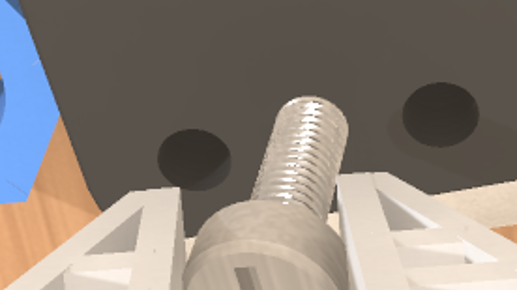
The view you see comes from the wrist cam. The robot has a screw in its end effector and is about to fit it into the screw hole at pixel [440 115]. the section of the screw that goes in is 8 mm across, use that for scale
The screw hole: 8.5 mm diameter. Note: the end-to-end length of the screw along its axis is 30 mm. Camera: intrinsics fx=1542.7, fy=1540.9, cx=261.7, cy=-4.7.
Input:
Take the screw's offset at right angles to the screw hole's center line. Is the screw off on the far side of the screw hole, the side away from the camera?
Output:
No
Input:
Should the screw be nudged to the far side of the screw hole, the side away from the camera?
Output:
Yes
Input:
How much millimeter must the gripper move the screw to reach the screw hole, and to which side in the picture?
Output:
13.8 mm to the right
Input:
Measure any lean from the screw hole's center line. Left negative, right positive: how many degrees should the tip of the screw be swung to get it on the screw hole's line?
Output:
-8°
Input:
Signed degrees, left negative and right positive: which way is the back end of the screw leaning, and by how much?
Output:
-8°
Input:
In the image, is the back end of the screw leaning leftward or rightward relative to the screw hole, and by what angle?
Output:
Leftward, 8°
